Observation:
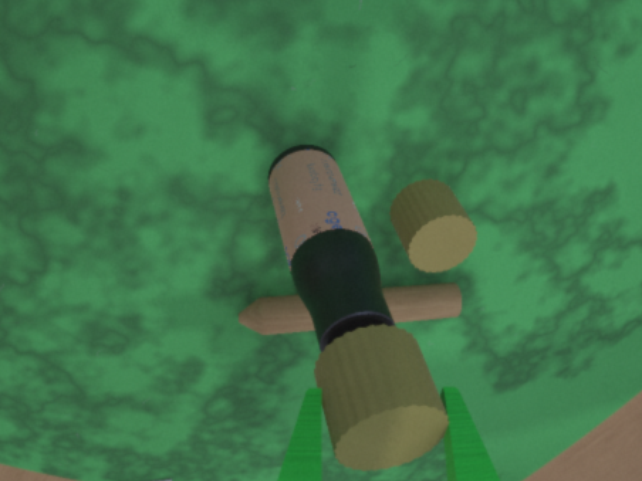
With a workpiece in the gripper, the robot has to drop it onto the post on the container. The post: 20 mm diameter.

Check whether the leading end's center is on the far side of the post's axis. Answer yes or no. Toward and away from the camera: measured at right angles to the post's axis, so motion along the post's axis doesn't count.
Yes
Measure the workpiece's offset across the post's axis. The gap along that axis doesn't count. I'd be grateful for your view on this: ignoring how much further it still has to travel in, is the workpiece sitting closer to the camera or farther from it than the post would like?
farther
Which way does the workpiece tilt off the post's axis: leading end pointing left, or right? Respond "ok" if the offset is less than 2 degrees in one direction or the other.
ok
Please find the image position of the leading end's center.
(367, 362)
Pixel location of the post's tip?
(358, 340)
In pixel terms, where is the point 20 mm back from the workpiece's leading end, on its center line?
(389, 429)
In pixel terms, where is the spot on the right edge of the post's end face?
(396, 328)
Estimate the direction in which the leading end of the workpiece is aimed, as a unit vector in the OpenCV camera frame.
[-0.20, -0.70, 0.68]
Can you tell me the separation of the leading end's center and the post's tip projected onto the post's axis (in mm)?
6.4 mm
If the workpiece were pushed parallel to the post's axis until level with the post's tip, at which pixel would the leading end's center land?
(360, 342)
